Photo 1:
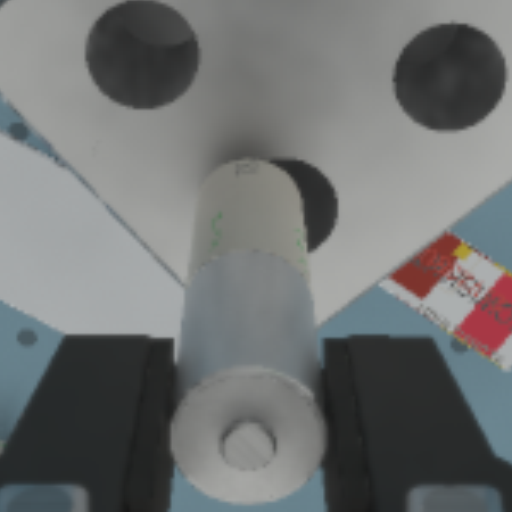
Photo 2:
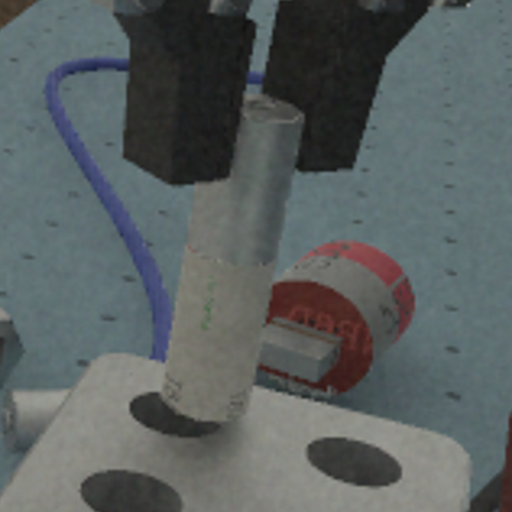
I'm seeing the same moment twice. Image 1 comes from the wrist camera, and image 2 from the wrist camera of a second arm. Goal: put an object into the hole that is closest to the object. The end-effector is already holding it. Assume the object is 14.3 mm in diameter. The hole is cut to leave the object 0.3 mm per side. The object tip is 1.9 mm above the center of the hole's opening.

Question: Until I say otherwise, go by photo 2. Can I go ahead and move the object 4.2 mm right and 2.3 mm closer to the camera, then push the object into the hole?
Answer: Not yet. That move goes the wrong way. Shift the object 4.2 mm left and 2.3 mm closer to the camera. Then push it straight in.
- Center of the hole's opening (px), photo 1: (283, 209)
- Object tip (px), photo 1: (249, 207)
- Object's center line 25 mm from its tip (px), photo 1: (248, 299)
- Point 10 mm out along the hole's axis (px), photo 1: (285, 240)
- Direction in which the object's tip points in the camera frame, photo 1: [0.00, -0.28, 0.96]
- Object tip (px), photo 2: (204, 402)
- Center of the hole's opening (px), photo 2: (174, 414)
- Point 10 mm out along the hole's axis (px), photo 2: (185, 358)
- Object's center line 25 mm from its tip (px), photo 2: (229, 259)
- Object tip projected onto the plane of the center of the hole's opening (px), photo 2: (202, 412)
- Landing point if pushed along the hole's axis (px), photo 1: (249, 201)

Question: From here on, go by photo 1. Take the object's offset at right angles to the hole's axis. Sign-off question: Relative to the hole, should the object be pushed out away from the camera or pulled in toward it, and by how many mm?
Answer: Out away from the camera, 1.3 mm

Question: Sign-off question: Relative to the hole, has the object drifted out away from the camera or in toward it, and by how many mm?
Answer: In toward the camera, 1.3 mm
